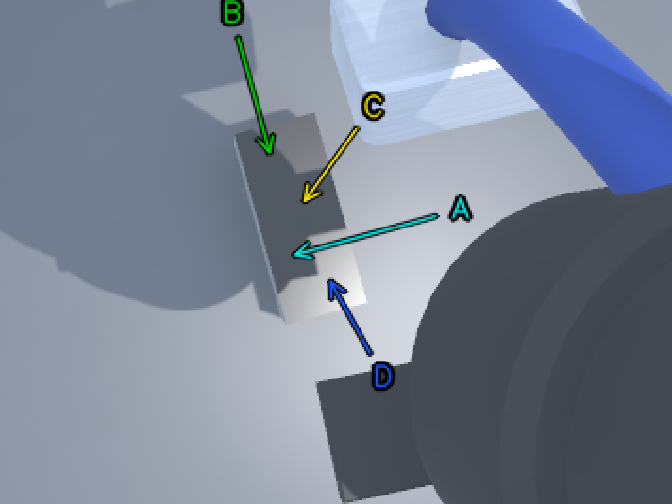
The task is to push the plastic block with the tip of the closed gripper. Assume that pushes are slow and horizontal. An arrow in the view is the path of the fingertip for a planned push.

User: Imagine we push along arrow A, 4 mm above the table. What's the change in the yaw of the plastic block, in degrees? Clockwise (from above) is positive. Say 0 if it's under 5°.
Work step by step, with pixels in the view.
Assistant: The push goes from (436, 216) to (295, 254).
In the view, it goes mostly left.
The center of mass is at (297, 219).
The push's line passes below the center of mass.
Pushing left, below the center of mass, turns it clockwise.
Answer: 33
